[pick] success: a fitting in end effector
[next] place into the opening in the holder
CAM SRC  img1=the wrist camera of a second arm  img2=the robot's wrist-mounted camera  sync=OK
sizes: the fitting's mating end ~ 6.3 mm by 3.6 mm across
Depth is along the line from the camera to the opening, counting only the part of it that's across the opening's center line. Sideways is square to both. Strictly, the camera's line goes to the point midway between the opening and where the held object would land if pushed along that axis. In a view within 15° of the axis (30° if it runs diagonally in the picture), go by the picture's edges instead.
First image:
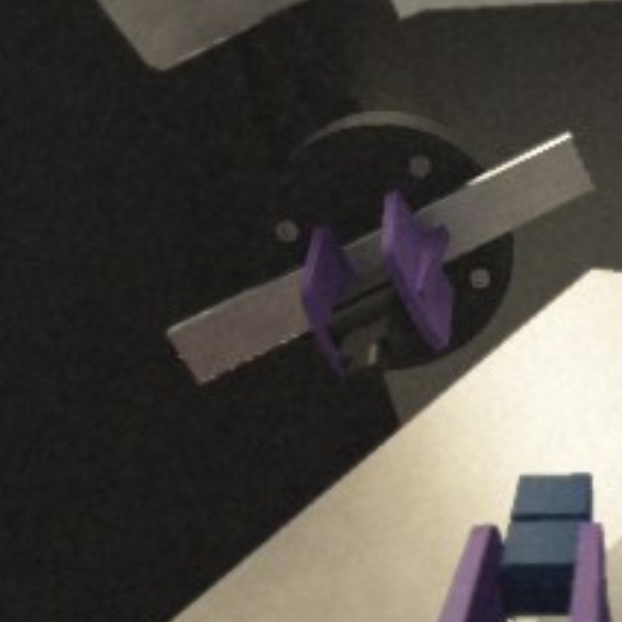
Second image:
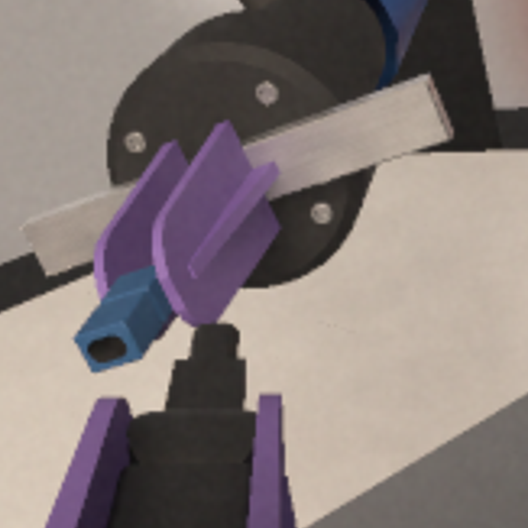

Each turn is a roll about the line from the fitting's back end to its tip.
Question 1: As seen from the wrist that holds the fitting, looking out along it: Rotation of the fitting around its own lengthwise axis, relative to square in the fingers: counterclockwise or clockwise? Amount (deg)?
0°

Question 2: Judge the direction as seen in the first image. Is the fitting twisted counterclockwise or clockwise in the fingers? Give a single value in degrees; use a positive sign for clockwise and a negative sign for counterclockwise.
0

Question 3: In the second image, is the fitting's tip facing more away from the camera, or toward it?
Away
